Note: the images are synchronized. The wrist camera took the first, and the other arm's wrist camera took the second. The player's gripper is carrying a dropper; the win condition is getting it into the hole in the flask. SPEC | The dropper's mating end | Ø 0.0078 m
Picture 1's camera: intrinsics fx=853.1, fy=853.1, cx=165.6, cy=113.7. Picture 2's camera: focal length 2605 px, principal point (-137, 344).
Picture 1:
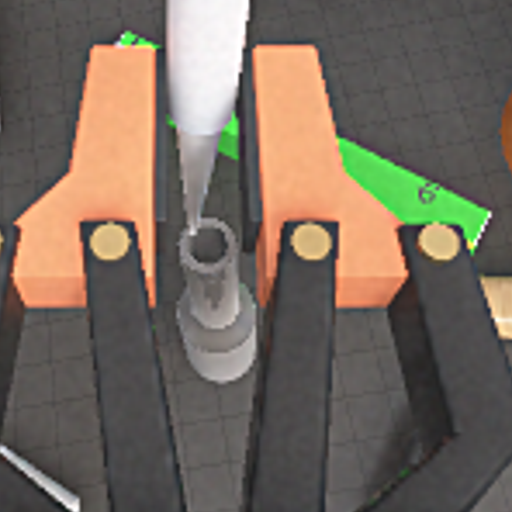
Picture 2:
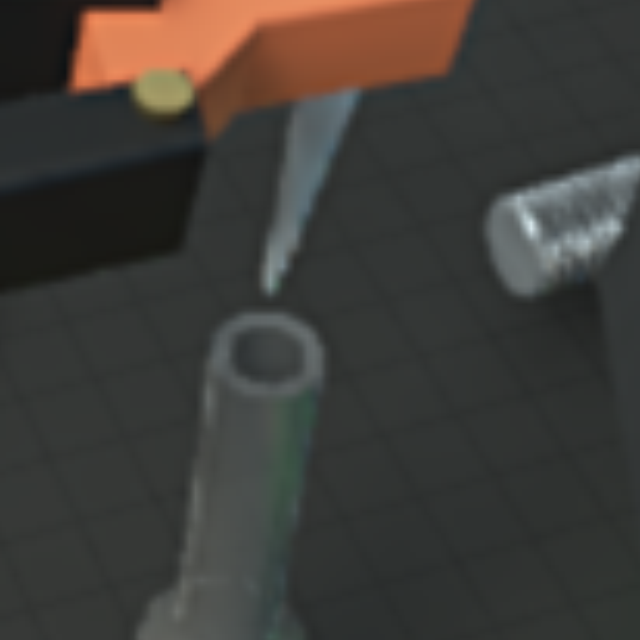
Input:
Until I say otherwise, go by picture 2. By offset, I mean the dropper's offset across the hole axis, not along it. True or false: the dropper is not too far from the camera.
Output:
False
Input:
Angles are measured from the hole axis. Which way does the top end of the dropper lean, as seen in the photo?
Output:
Right
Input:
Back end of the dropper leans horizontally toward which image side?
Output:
Right
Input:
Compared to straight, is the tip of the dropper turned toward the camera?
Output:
No
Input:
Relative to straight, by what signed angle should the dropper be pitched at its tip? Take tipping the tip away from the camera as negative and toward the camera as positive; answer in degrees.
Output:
+3°
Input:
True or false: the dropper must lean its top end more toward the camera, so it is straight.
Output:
False
